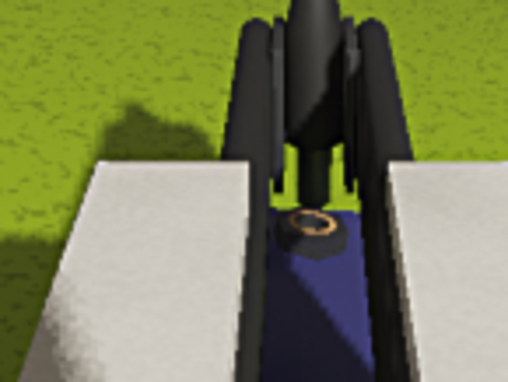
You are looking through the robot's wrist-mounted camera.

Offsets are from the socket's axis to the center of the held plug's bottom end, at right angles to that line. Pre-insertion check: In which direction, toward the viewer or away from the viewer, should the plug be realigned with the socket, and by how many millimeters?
Away from the viewer, 15.5 mm
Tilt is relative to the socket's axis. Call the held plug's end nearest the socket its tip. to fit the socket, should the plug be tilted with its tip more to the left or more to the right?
left
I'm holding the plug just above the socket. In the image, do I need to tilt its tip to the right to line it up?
No
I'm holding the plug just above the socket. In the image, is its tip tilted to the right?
Yes
